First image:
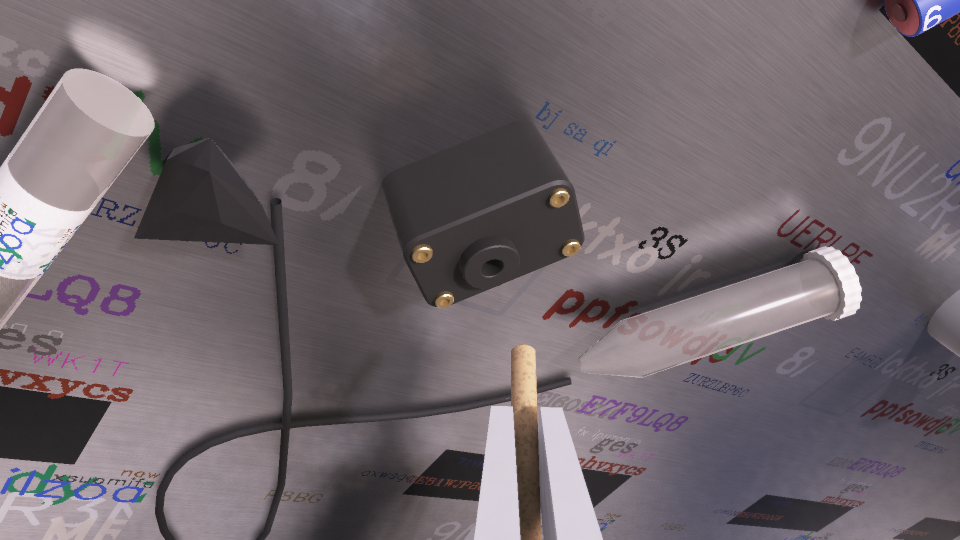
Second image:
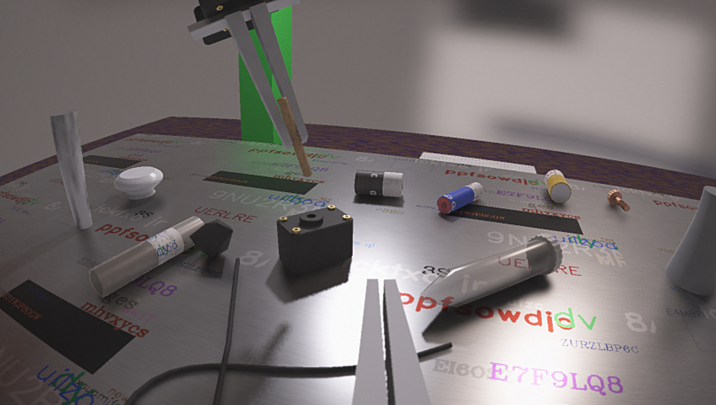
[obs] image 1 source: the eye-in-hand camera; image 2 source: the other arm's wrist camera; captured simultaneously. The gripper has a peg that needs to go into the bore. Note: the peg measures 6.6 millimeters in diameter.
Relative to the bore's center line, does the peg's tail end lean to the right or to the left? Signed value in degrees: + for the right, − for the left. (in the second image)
-17

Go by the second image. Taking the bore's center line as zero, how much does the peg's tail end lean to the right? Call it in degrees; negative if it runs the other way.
-17

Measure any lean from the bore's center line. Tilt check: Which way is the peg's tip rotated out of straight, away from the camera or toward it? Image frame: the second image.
The tip is rotated 8° away from the camera.

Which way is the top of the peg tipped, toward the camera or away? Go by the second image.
toward

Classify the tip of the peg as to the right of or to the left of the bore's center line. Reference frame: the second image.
left

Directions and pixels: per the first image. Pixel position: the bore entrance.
x=492, y=268

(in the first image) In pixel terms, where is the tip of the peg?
x=523, y=348

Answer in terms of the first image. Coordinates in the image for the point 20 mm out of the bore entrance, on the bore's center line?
x=513, y=317

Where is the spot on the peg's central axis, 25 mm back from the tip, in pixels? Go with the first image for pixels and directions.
x=524, y=433

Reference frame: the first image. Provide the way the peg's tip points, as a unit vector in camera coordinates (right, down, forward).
[0.02, -0.76, 0.65]

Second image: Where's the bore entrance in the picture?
x=311, y=215

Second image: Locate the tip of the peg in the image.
x=308, y=175

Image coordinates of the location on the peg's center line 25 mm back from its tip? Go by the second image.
x=297, y=144

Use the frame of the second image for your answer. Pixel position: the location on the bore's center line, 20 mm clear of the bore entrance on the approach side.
x=310, y=190

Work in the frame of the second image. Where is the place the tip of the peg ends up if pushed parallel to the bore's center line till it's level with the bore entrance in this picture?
x=309, y=215

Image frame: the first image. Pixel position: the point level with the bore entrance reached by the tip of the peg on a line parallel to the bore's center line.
x=488, y=267
